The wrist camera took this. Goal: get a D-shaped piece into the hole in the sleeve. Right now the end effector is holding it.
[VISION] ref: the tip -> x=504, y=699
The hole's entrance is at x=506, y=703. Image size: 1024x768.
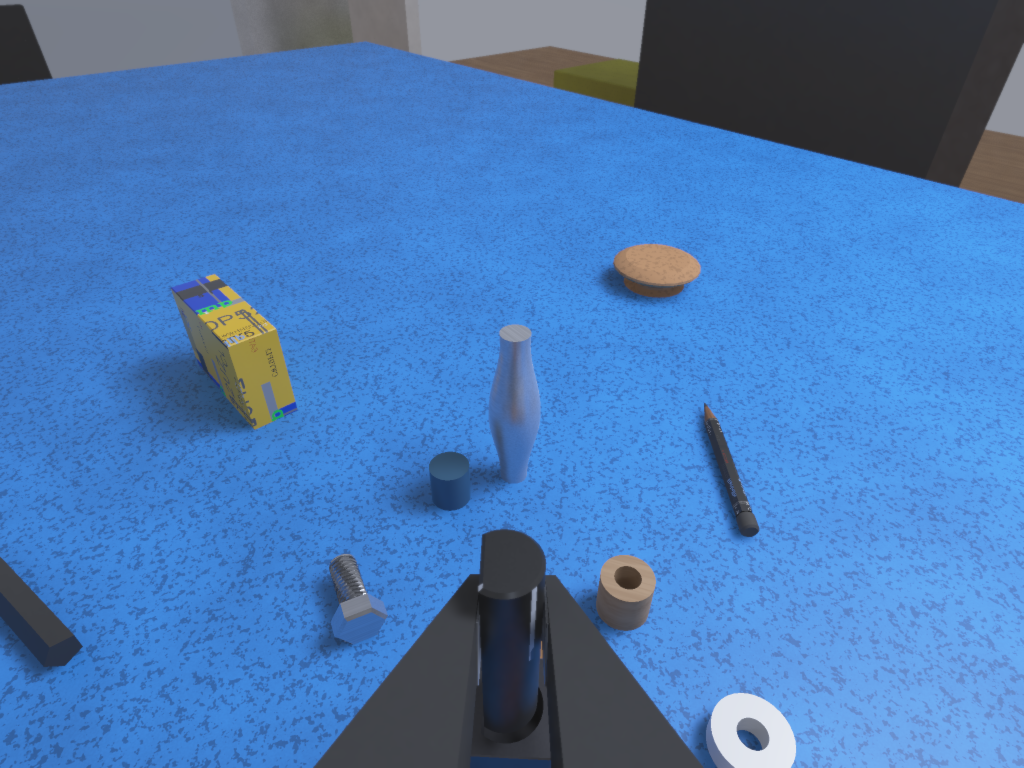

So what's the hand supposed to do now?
It's lined up and straight, so guide it straight in.
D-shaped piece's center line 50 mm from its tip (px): x=504, y=606
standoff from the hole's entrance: 3.3 mm
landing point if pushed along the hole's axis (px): x=504, y=705
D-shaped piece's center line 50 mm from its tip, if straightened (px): x=504, y=606
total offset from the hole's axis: 0.8 mm
